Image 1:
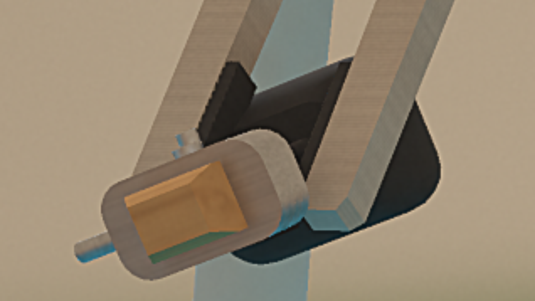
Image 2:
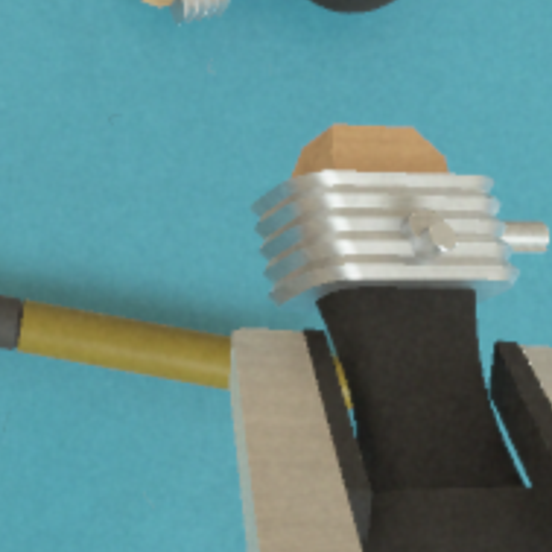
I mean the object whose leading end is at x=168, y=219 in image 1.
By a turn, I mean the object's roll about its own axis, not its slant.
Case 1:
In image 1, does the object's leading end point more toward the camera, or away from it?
toward
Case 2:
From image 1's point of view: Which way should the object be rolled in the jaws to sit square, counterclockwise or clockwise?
clockwise
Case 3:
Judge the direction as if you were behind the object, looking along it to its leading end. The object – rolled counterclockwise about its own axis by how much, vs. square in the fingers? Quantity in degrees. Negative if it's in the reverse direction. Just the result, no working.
-19.9
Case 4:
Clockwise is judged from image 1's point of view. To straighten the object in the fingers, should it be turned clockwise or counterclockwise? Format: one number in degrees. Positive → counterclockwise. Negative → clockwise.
-19.9
